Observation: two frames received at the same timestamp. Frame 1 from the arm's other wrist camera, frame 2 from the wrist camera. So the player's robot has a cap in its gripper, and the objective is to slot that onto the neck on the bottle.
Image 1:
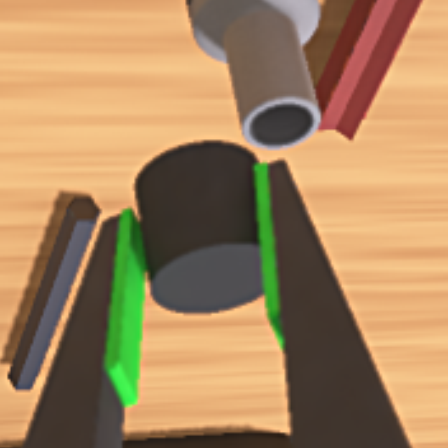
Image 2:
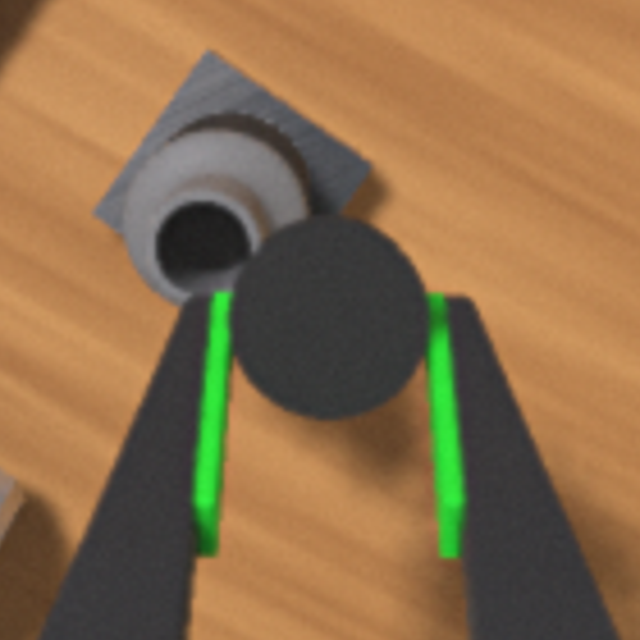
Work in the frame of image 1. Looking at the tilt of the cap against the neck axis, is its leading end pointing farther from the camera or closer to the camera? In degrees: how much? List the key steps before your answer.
If it were straight, the cap would be seen about 54° from end-on
It's seen about 58° from end-on
Its rear end leans 58 - 54 = 4° farther from the camera, so its leading end points closer to the camera
Answer: 4° closer

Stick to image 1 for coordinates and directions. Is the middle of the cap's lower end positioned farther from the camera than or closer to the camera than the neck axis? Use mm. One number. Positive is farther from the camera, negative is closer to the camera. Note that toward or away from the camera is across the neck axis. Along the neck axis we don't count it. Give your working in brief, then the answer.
Leading end at (197, 176), neck at (281, 125)
Gap along the axis ≈ 7.2 mm
Pushed straight on, it lands at (189, 135)
Its miss has a component of 9.2 px closer to the camera
Scale that way ≈ 4.39 px/mm
Offset = 9.2 / 4.39 = 2.1 mm
Answer: -2.1

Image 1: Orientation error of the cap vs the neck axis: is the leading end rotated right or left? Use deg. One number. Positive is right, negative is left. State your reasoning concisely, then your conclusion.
Leading end at (197, 176)
10 mm back along its center line: (209, 241)
If it were straight, that would be at (207, 238)
The difference has a component of 1.3 px right
At about 7.56 px/mm, that's 1.3 / 7.56 = 0.2 mm
Its rear end leans asin(0.2 / 10) = 1° that way, so its leading end points left
Answer: -1

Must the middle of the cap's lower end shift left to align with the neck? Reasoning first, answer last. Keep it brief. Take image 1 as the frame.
Leading end at (197, 176), neck at (281, 125)
Gap along the axis ≈ 7.2 mm
Pushed straight on, it lands at (189, 135)
Its miss has a component of 91.6 px left
Scale that way ≈ 7.0 px/mm
Offset = 91.6 / 7.0 = 13.1 mm
Answer: No
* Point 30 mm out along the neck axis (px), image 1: (326, 313)
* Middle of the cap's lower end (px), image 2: (329, 306)
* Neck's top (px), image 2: (202, 248)
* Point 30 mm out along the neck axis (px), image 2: (179, 295)
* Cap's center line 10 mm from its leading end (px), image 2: (329, 315)
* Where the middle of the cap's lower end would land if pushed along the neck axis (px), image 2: (329, 295)

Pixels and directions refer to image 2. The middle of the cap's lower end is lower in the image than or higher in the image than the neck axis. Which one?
Lower

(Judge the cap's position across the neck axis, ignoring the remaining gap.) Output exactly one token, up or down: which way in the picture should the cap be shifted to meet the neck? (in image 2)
up
